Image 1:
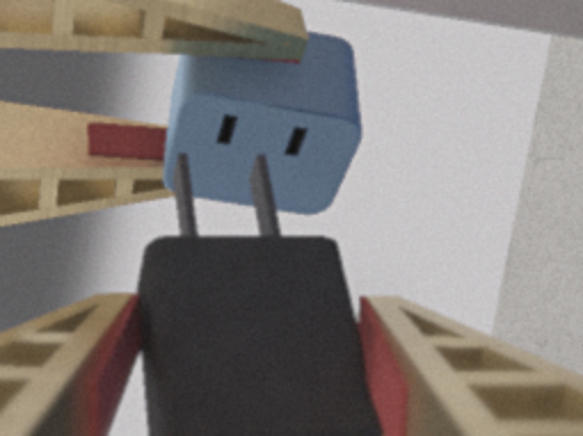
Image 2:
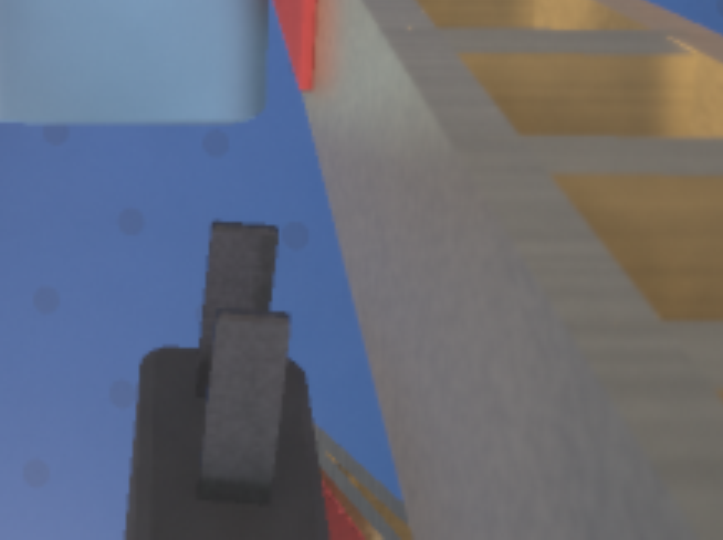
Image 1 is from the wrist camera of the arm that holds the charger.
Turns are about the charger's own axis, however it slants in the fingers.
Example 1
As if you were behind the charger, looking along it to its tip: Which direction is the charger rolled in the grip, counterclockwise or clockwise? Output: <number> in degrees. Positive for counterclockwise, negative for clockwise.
-11

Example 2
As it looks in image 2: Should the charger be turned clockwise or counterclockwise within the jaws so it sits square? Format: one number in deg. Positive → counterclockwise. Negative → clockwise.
-11

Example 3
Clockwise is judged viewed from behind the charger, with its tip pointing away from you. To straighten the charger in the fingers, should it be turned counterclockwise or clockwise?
counterclockwise

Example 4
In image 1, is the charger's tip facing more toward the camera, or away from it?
away
